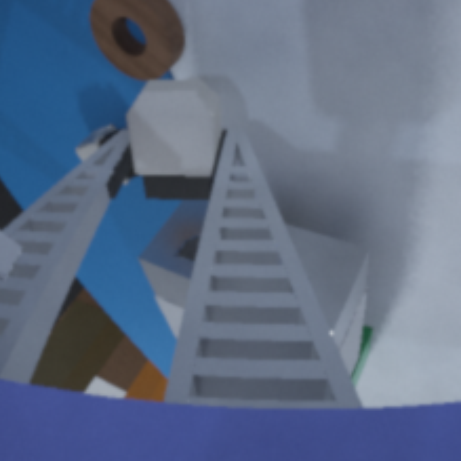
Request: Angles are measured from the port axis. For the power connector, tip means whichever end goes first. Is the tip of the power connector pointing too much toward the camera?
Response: Yes

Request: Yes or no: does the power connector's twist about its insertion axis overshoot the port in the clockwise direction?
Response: No

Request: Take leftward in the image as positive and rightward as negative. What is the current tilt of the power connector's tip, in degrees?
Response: 8°

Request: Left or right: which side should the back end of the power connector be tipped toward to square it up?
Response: Left

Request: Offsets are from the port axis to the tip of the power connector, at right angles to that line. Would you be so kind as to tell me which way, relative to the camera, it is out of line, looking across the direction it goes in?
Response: Away from the camera

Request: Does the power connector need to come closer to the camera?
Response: Yes.

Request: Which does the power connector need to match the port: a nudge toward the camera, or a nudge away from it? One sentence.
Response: It needs a nudge toward the camera.

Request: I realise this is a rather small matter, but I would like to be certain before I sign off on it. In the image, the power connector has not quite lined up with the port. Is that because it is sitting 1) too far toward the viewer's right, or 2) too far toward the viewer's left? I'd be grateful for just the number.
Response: 2

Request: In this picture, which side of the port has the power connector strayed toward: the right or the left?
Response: It has strayed toward the left.

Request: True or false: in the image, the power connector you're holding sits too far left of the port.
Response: True
